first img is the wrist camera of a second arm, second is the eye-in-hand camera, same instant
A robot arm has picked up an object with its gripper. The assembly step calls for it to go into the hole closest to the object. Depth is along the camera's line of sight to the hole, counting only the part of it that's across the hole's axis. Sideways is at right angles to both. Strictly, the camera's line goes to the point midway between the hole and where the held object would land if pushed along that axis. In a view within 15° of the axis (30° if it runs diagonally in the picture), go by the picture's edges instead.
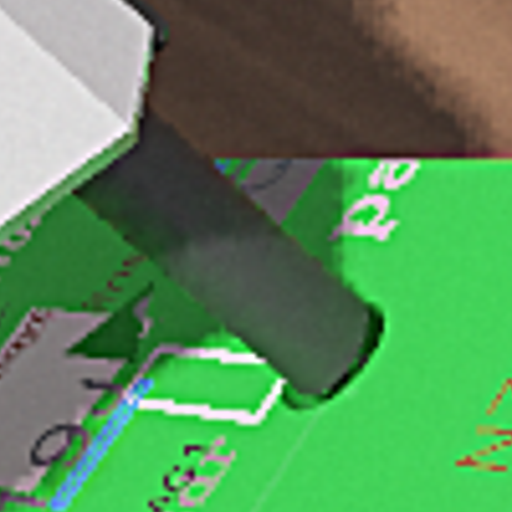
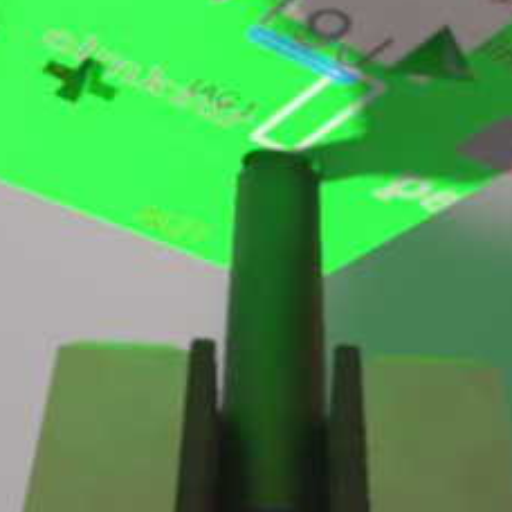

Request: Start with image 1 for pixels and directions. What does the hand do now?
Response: Tilt the object's tail end 8 degrees right and 6 degrees to the near side, pivoting on its tip. Turn it 35 degrees clockwise, as seen from its tail end. Move the object 0.6 mm to the far side. Then push it straight in.
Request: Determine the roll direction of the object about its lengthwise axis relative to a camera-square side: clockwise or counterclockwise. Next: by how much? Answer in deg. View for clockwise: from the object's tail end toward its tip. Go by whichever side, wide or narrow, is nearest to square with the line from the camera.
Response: 31 degrees clockwise
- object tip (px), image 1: (335, 349)
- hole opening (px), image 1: (333, 355)
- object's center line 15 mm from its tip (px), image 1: (182, 213)
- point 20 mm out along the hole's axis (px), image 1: (169, 152)
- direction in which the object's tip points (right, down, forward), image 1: [0.68, 0.65, 0.34]
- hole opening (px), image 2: (282, 169)
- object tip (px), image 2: (278, 177)
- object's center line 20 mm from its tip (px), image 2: (275, 339)
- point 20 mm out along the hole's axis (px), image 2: (273, 348)
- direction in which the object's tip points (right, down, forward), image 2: [0.07, -0.62, 0.78]
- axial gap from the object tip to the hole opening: 0.7 mm
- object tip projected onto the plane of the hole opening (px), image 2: (278, 172)
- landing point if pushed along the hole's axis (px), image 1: (340, 356)
